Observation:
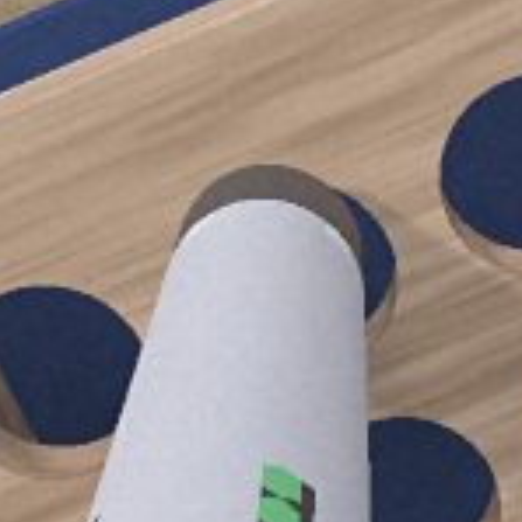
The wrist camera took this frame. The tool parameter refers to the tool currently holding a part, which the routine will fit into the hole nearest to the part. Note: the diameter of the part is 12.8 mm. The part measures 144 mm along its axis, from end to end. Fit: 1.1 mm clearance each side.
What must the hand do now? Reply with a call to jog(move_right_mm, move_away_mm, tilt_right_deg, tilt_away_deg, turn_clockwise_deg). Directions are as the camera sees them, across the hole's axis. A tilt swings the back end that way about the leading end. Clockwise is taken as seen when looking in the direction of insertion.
jog(1.7, 3.9, 1, 5, 0)
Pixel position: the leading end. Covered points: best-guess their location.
[270, 253]
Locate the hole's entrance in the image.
[294, 281]
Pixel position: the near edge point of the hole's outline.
[298, 180]
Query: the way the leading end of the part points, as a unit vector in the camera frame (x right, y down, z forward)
[-0.07, -0.32, 0.95]
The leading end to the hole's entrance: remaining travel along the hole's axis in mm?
6.6 mm
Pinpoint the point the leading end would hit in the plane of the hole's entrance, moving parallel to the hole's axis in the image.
[271, 227]
